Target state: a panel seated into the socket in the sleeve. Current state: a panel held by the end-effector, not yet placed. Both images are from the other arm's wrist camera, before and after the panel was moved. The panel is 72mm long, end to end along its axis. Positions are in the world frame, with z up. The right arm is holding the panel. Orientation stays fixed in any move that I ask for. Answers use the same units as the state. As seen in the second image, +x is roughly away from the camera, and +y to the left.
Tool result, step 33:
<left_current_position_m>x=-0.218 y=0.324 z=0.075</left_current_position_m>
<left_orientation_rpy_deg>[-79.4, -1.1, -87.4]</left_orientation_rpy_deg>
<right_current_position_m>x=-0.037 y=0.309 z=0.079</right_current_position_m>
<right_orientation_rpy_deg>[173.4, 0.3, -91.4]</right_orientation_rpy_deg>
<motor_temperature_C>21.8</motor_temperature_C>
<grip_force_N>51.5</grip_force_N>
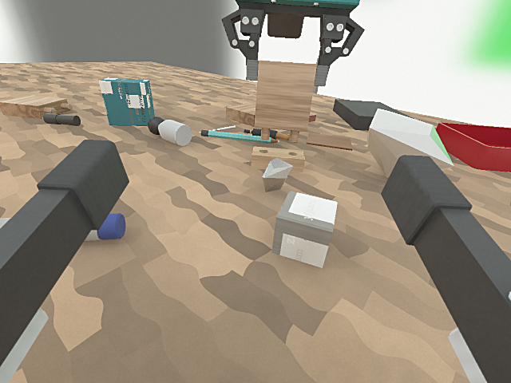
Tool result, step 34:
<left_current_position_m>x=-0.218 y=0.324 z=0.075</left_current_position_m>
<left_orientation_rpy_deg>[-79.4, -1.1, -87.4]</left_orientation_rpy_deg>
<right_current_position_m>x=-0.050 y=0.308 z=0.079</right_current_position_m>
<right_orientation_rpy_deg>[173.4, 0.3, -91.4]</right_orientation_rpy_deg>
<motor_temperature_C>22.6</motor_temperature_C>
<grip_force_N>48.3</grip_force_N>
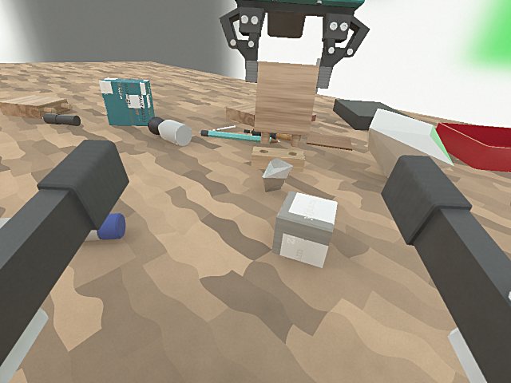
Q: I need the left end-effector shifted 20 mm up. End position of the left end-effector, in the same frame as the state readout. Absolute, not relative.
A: x=-0.218 y=0.324 z=0.095
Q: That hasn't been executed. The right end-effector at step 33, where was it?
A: x=-0.037 y=0.309 z=0.079
